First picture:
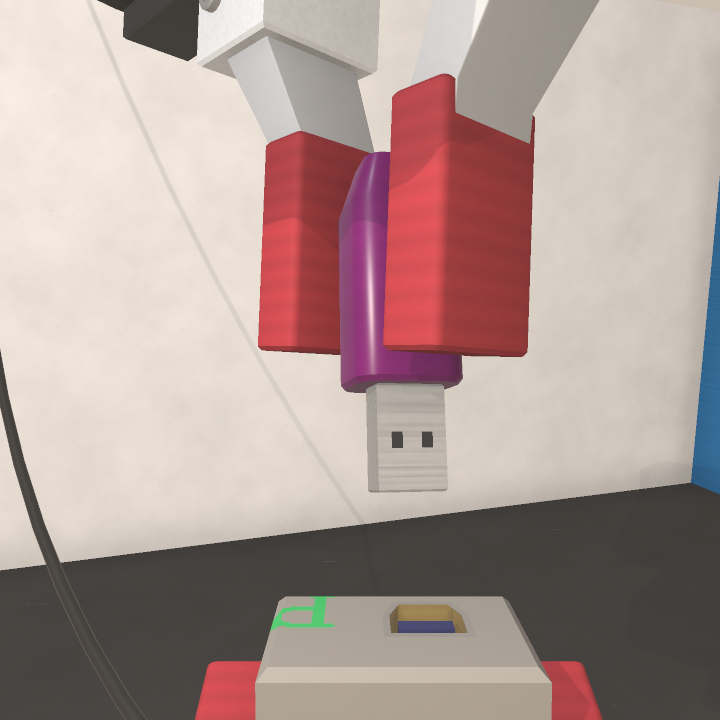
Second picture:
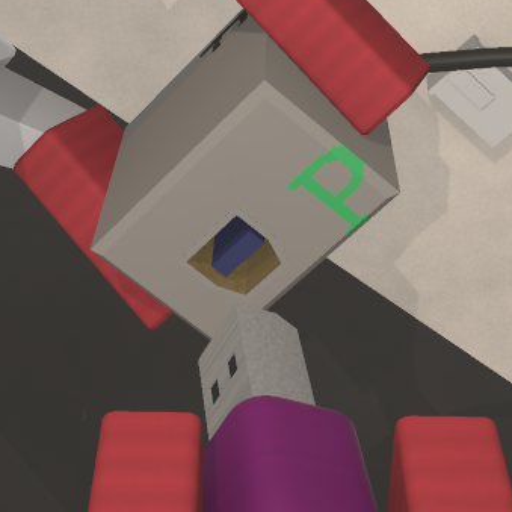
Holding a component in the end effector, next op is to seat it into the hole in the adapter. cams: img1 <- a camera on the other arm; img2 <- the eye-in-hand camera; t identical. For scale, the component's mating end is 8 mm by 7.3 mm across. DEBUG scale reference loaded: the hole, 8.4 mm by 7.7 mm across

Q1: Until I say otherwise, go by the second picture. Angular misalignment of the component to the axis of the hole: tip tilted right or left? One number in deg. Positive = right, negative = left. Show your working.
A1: Tip at [250, 338]
10 mm back along its center line: [267, 428]
If it were straight, that would be at [246, 417]
The difference has a component of 21.8 px right
At about 11.44 px/mm, that's 21.8 / 11.44 = 1.9 mm
Its tail end leans asin(1.9 / 10) = 11° that way, so its tip points left
Answer: -11
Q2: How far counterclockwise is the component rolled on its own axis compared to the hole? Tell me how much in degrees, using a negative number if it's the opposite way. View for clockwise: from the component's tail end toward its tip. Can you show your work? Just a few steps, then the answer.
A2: Across its tip, its midline runs from [216, 329] to [282, 346]
Matched to the hole, that would run from [221, 323] to [277, 352]
So it's rolled about 15° counterclockwise
Answer: 15
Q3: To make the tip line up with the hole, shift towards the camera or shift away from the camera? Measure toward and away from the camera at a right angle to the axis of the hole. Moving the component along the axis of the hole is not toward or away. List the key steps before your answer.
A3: The second picture: tip at [250, 338], hole at [237, 259]
The first picture: tip at [403, 491], hole at [426, 618]
Let g be the gap along the axis, d the offset away from the second picture's camera, and s the offset to the right in the second picture
s ≈ 1.8 mm
In the second picture it looks 7.2 mm out along the axis: 0.6 g + 0.8 d - 0.01 s = 7.2
In the first picture it looks 13.5 mm out along the axis: 0.92 g + 0.28 d + 0.29 s = 13.5
Solving: g = 14.7 mm, d = -2.0 mm
Answer: away
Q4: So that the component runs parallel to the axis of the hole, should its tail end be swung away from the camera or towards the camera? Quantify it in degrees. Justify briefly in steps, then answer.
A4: Tip at [250, 338]
10 mm back along its center line: [267, 428]
If it were straight, that would be at [246, 417]
The difference has a component of 11.6 px away from the camera
At about 8.92 px/mm, that's 11.6 / 8.92 = 1.3 mm
Its tail end leans asin(1.3 / 10) = 7° that way, so its tip points towards the camera
Answer: towards, 7 deg
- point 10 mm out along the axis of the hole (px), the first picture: [426, 533]
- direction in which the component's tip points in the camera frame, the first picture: [0.02, 0.98, -0.17]
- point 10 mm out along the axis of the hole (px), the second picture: [232, 320]
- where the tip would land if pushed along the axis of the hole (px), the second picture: [254, 245]
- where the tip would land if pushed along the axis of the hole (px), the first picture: [403, 617]
